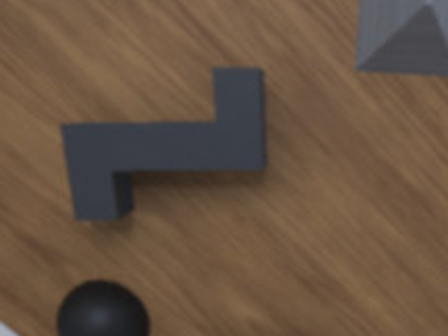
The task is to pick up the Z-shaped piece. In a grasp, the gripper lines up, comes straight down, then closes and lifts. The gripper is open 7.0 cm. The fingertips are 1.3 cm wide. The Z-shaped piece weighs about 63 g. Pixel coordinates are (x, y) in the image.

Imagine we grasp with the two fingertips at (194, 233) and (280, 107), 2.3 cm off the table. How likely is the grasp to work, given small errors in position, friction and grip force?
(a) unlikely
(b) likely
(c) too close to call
a
